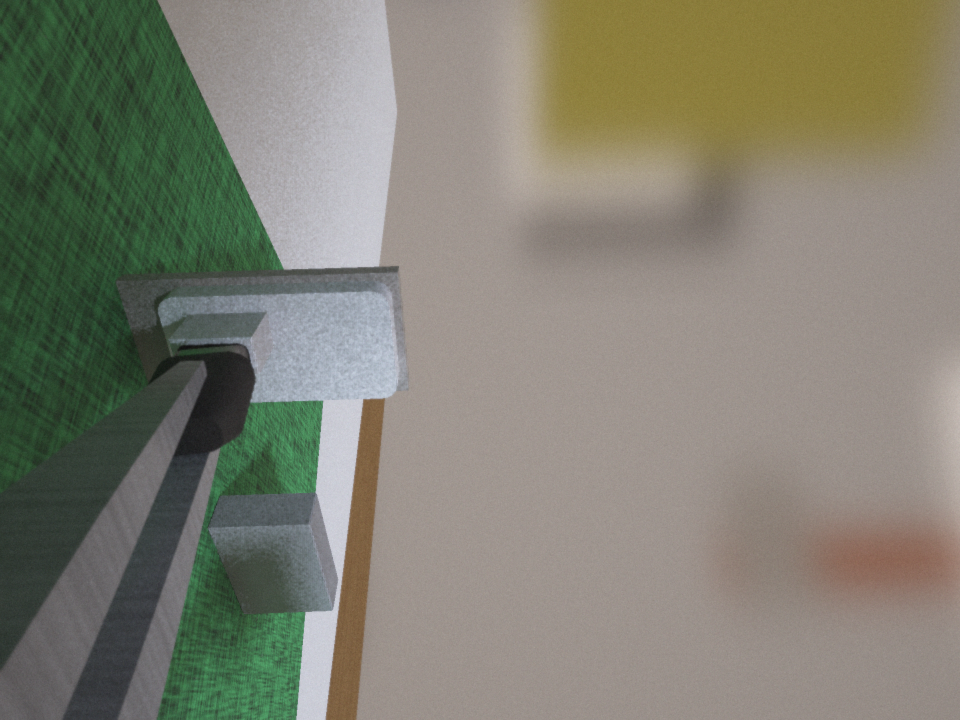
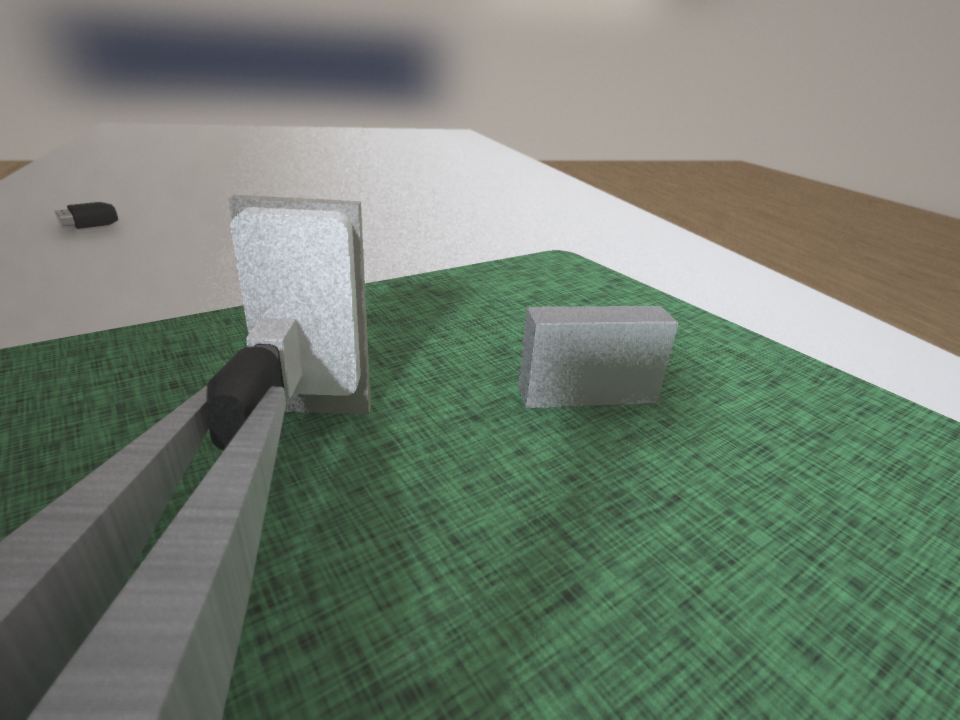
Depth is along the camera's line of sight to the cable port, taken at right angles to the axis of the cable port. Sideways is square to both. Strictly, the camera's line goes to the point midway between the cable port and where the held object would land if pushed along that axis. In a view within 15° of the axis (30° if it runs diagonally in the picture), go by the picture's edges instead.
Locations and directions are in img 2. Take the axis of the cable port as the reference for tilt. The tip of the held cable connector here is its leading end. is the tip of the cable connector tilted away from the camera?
yes
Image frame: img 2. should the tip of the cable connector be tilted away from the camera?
no
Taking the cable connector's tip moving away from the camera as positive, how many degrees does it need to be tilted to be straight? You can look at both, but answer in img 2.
-7°
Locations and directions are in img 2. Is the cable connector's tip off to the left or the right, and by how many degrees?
The right, 3°
